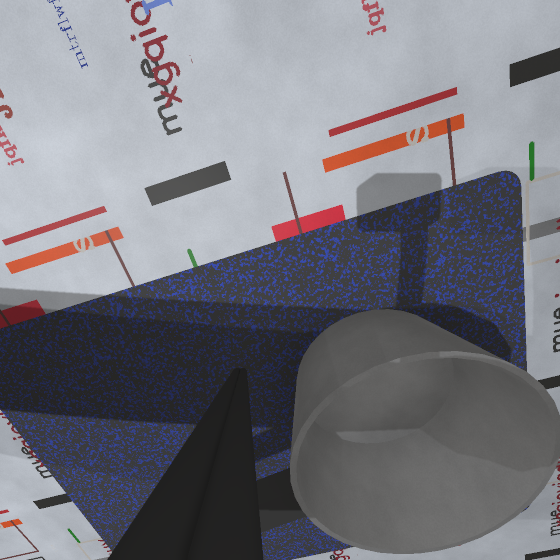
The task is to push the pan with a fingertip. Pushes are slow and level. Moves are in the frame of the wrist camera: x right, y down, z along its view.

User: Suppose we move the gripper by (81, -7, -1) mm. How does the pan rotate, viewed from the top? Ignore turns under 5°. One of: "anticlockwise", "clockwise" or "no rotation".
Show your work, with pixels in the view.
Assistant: The push goes from (240, 371) to (384, 360).
In the view, it goes mostly right.
The center of mass is at (378, 412). Projected to the push's height, it's at (388, 434).
The push's line passes above the center of mass.
Pushing right, above the center of mass, turns it clockwise.
Answer: clockwise

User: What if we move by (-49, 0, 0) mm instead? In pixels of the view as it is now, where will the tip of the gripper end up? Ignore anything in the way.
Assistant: (154, 371)

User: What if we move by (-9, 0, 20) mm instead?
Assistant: (231, 359)
